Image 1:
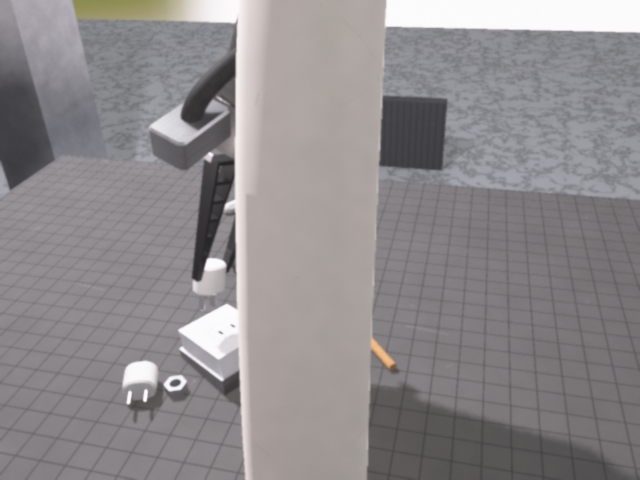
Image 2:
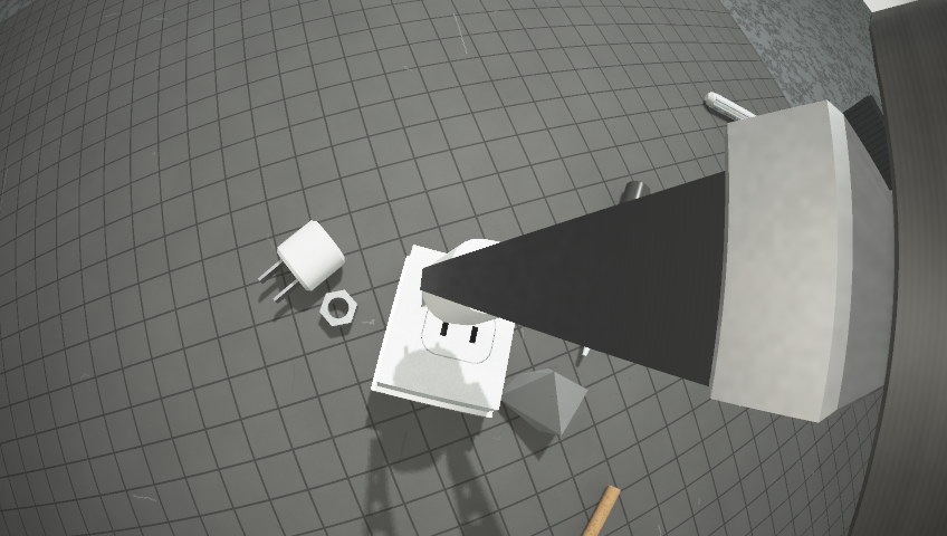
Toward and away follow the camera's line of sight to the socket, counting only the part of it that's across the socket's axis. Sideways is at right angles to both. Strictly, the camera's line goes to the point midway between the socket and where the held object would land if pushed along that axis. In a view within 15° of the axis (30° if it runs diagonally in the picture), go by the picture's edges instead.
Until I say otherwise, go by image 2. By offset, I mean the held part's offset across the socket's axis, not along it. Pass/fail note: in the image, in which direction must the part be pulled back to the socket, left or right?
Right
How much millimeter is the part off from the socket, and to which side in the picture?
13 mm to the left
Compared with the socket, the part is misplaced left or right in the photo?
Left
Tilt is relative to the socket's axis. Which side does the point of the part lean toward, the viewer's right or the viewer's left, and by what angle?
The viewer's left, 16°
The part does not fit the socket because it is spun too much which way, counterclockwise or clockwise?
counterclockwise
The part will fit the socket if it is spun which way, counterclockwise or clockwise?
clockwise
